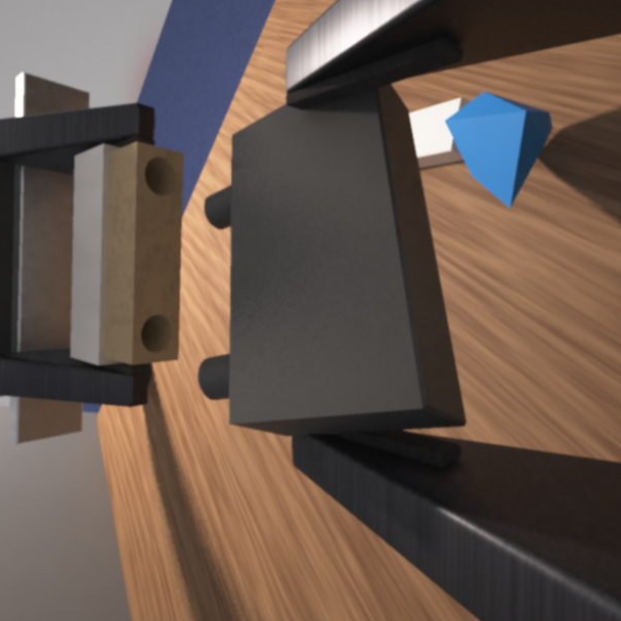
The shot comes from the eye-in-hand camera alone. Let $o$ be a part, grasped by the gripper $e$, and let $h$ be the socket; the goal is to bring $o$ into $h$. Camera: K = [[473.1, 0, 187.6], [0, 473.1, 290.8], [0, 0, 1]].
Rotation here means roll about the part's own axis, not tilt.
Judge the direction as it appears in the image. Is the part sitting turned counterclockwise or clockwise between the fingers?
Clockwise
